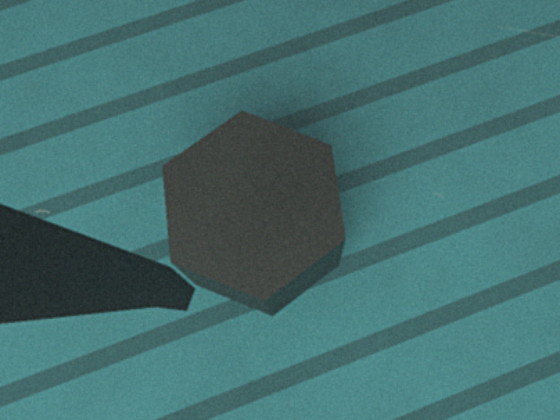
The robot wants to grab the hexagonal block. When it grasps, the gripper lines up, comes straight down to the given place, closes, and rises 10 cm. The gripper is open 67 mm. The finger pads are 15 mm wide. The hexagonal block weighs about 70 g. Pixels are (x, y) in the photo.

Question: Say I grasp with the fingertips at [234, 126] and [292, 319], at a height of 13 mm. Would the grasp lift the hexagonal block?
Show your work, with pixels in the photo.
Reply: Way in: clear.
The fingers overlap it by 25 mm from their tips.
Width at the pads: 55 mm
Once gripped, the pads press on it head-on.
Weight: about 70 g
Center of mass: [258, 220], 1 mm horizontally from the middle of where it's gripped
The pads can hold that.
Answer: Yes.
